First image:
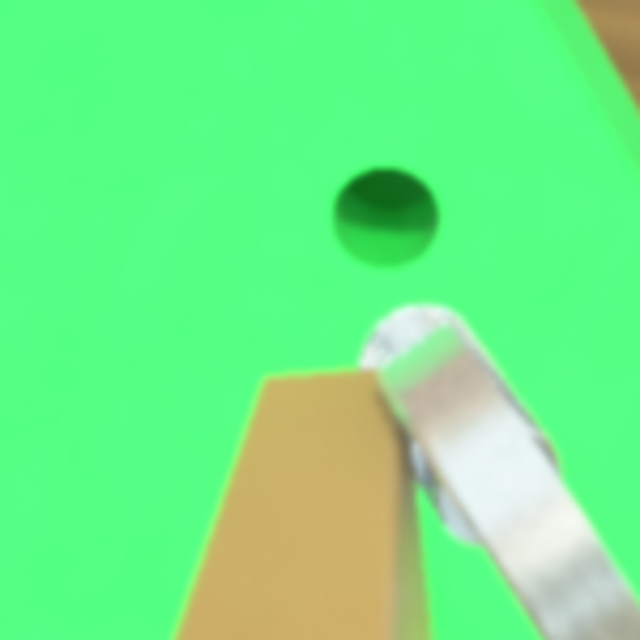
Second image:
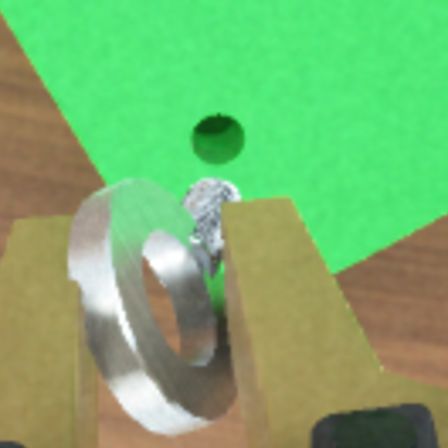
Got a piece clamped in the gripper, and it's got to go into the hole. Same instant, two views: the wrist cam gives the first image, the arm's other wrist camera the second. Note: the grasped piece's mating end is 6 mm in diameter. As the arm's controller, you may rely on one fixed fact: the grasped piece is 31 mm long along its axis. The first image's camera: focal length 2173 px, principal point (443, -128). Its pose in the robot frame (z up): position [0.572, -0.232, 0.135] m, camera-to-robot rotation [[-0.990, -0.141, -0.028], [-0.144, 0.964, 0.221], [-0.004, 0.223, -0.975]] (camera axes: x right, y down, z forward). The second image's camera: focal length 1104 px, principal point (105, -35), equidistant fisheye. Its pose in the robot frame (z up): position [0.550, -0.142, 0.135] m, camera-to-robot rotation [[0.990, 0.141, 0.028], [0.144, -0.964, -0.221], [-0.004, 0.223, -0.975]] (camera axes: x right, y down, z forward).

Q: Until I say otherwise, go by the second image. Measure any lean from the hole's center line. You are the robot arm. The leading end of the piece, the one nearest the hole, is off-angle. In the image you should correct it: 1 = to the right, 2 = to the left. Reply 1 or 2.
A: 2
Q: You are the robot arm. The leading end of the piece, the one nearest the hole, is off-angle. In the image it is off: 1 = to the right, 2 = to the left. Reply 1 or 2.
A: 1
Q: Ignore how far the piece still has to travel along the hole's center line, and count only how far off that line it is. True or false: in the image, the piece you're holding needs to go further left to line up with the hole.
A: False
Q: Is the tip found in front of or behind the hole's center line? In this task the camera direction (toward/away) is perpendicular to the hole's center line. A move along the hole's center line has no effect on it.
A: in front
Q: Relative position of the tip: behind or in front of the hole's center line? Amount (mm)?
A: in front, 0.7 mm
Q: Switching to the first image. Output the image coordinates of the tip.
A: (414, 359)
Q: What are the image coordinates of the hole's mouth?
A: (385, 218)
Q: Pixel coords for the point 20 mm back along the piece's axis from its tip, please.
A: (554, 569)
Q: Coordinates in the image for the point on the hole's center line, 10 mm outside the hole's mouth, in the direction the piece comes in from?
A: (379, 290)
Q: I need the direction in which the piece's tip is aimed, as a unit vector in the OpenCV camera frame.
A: [-0.29, -0.21, 0.93]
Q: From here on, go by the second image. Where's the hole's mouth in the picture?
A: (217, 139)
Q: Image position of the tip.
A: (214, 204)
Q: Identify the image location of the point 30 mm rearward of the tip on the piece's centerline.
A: (127, 369)
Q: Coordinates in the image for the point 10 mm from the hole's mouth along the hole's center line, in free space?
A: (226, 175)
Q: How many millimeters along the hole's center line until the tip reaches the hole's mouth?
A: 17.5 mm
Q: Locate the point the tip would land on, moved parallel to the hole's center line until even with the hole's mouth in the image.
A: (200, 137)
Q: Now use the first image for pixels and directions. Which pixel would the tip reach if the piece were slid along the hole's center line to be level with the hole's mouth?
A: (419, 222)
